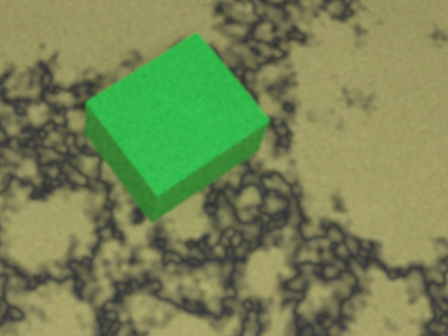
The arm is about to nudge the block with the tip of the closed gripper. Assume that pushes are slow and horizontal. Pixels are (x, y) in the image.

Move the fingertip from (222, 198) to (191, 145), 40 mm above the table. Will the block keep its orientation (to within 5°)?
Yes.
